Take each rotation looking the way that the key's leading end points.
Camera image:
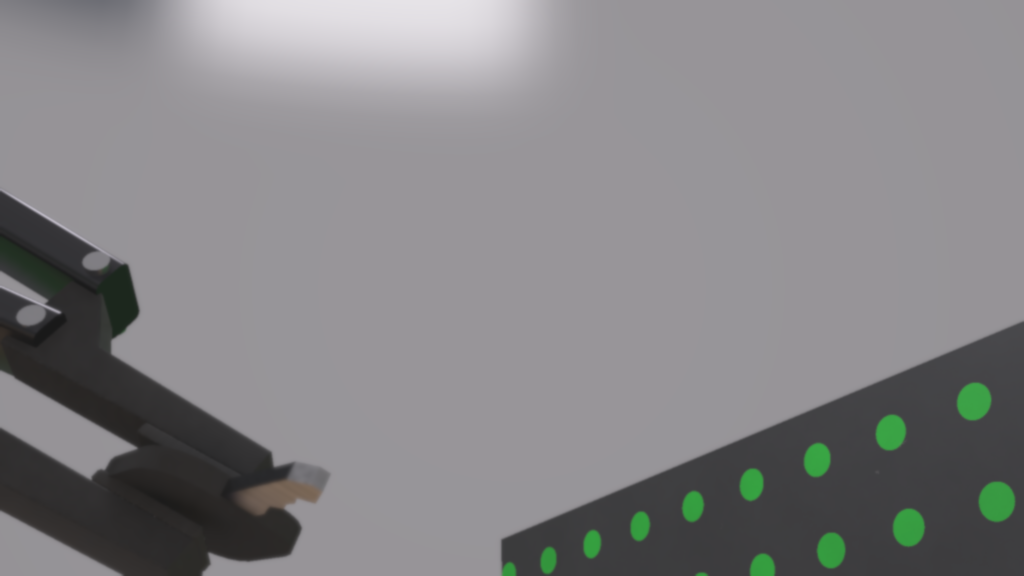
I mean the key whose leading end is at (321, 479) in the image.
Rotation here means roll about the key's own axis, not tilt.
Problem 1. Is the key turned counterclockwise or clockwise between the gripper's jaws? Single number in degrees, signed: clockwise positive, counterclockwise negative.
+16
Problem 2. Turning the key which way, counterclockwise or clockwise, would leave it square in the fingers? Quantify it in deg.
counterclockwise, 16°
